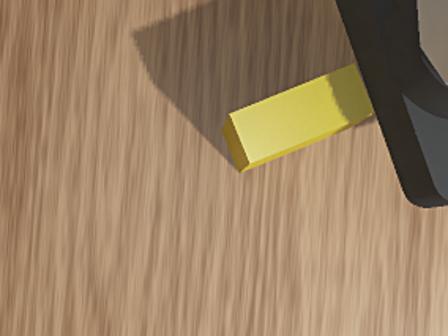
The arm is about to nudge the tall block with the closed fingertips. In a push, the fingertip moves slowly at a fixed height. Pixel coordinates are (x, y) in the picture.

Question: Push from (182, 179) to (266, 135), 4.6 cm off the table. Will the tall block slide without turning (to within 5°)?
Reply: Yes.
